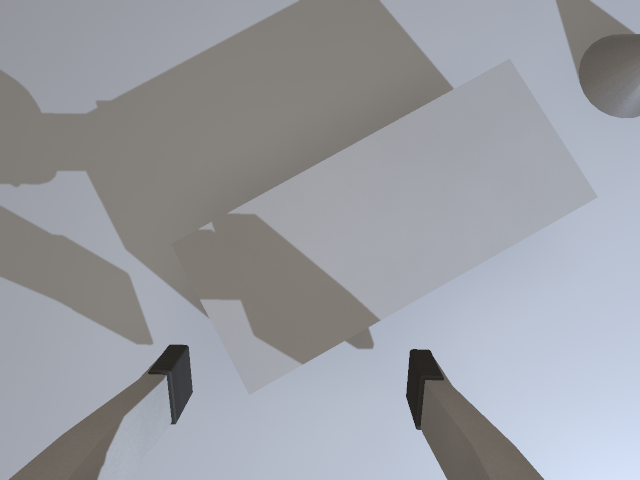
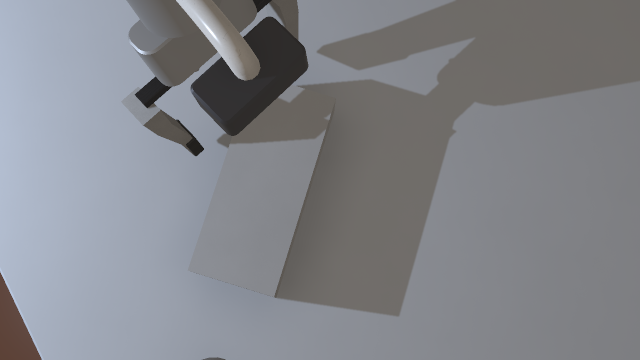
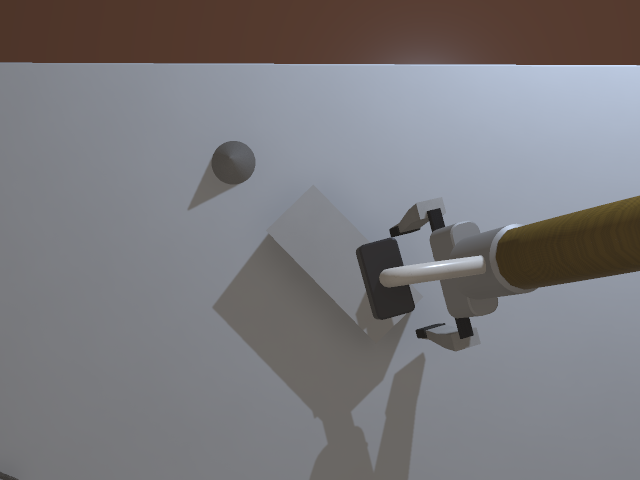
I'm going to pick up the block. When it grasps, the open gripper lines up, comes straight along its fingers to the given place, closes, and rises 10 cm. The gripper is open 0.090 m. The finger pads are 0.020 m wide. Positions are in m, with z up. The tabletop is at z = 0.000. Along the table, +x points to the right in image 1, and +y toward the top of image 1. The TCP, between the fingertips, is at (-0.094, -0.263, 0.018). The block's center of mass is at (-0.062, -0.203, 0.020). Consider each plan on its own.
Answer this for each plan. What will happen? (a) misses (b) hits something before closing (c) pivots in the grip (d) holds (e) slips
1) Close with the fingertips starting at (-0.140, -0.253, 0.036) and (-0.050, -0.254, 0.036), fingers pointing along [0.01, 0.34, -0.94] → e
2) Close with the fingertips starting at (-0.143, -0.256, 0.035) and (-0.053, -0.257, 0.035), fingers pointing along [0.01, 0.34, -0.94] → e
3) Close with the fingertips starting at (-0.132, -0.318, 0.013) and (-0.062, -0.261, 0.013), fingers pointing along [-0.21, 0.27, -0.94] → a
